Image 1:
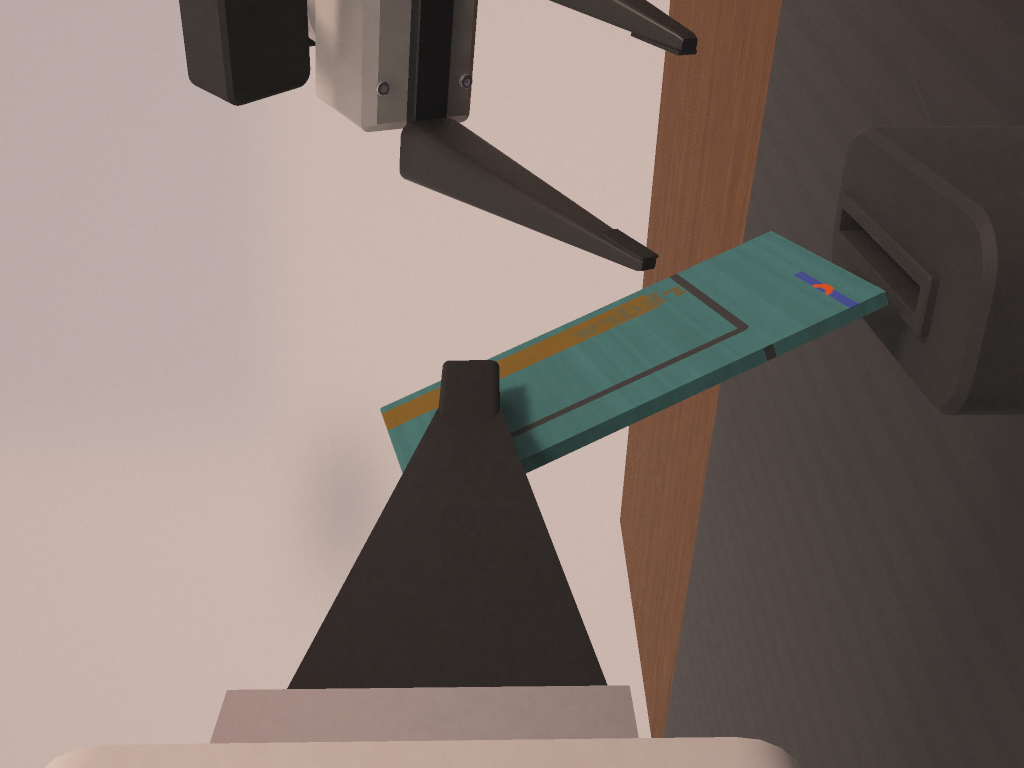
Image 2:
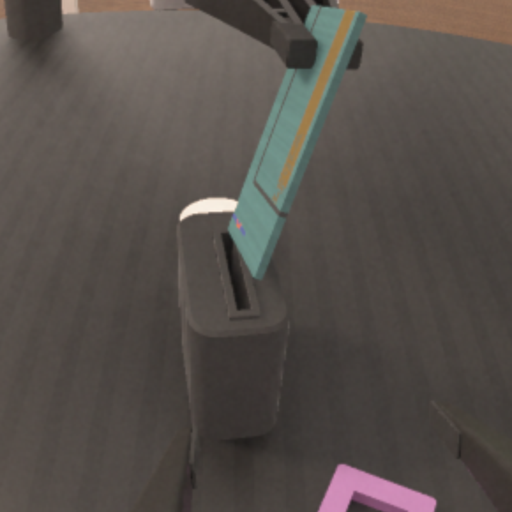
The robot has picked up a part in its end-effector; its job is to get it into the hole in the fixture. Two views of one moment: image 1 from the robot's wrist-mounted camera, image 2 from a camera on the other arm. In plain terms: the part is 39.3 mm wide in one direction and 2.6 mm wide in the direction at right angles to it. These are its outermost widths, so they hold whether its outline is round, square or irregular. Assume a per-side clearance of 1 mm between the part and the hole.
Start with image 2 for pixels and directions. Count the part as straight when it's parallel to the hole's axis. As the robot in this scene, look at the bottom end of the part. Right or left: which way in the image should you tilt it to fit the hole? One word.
right
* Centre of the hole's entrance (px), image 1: [874, 256]
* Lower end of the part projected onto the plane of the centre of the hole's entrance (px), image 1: [868, 263]
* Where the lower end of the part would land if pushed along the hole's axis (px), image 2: [242, 271]
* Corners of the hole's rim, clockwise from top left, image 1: [841, 207], [919, 287], [914, 314], [837, 230]
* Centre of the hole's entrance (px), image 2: [235, 267]

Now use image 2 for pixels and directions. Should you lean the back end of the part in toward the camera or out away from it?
toward

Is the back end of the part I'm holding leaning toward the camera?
No.
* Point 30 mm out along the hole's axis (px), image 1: [707, 256]
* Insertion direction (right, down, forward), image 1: [1.00, -0.01, 0.02]

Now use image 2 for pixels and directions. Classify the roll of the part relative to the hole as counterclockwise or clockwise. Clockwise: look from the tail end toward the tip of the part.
Counterclockwise

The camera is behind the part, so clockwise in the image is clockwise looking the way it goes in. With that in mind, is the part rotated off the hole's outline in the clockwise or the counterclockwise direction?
It's rotated off in the counterclockwise direction.

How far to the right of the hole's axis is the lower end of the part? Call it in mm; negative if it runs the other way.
2.6
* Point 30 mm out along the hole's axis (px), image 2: [238, 195]
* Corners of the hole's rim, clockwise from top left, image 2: [220, 232], [233, 231], [251, 308], [237, 309]
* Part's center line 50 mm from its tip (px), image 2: [296, 112]
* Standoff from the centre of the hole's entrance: 7.9 mm
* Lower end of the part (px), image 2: [243, 253]

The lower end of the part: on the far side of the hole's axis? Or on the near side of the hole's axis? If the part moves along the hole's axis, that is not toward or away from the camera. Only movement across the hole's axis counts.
Near side

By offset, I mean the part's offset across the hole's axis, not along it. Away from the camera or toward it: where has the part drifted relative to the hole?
Toward it
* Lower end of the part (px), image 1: [825, 264]
